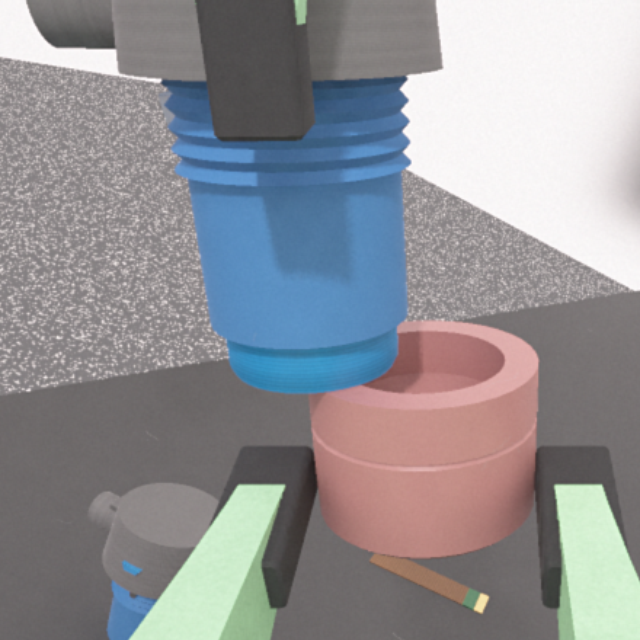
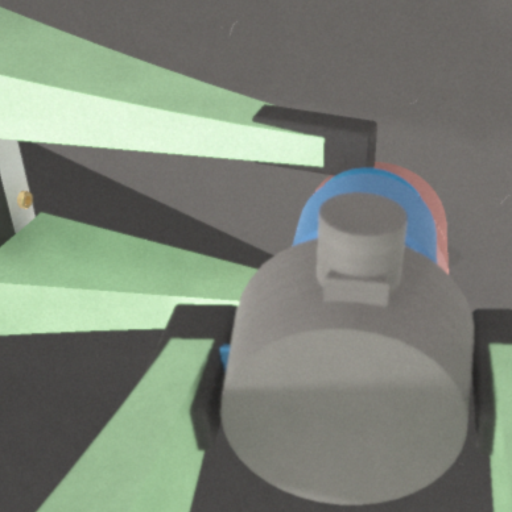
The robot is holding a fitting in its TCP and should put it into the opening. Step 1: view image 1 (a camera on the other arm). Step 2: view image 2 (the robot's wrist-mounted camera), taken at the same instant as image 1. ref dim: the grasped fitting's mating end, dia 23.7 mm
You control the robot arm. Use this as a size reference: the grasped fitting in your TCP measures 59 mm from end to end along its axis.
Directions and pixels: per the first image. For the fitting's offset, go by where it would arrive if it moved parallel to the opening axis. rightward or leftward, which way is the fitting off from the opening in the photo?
leftward

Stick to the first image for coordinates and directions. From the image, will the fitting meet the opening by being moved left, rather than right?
No

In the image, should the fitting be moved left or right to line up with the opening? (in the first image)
Right
